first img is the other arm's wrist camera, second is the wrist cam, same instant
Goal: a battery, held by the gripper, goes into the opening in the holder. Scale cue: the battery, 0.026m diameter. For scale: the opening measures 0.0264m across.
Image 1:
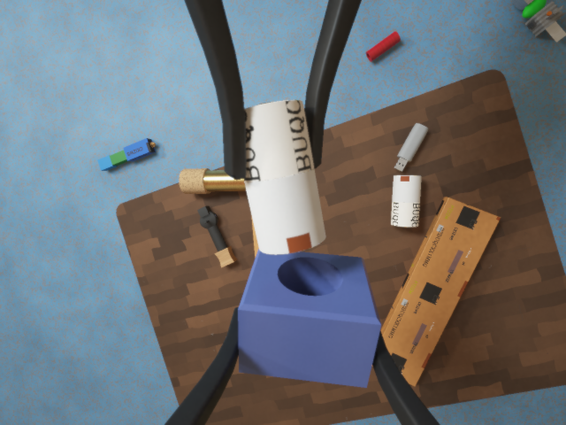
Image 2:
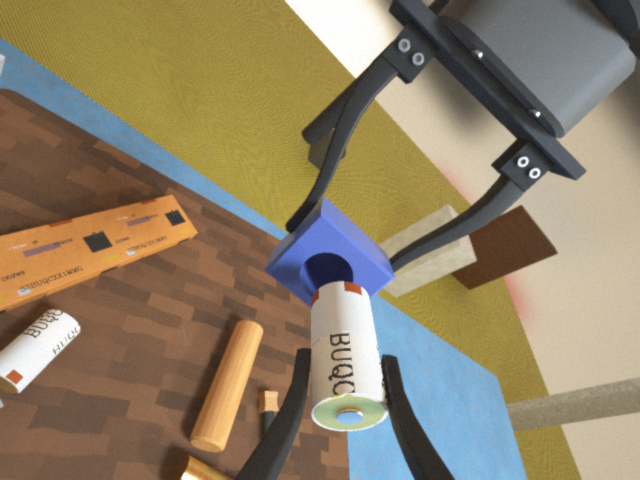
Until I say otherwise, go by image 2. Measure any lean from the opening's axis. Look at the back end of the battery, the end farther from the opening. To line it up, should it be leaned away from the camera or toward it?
Toward it

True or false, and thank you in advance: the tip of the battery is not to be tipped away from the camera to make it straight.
False

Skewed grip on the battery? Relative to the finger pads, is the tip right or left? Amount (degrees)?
5 degrees left

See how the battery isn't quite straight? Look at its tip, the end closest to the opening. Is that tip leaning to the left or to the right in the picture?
Left

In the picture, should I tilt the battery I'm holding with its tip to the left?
No

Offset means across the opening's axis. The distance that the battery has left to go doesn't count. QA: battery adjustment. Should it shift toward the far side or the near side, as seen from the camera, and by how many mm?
Near side, 4.4 mm

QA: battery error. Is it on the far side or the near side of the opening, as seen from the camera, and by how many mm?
Far side, 4.4 mm
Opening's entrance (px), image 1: [309, 274]
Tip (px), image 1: [292, 242]
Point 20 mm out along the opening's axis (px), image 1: [314, 230]
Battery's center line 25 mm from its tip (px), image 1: [279, 178]
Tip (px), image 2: [339, 301]
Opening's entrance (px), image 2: [326, 277]
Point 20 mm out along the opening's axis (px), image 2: [324, 298]
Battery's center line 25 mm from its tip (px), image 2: [344, 349]
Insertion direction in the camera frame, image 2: [0.05, -0.34, 0.94]
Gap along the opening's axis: 14.9 mm
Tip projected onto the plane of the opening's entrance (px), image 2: [339, 286]
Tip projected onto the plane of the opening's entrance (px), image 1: [290, 274]

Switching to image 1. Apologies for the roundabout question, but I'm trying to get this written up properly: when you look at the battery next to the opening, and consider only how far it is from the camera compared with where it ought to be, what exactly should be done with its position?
Move it farther from the camera

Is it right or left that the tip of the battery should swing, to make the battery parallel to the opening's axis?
Left

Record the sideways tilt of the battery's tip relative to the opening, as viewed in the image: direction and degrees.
Right, 15°
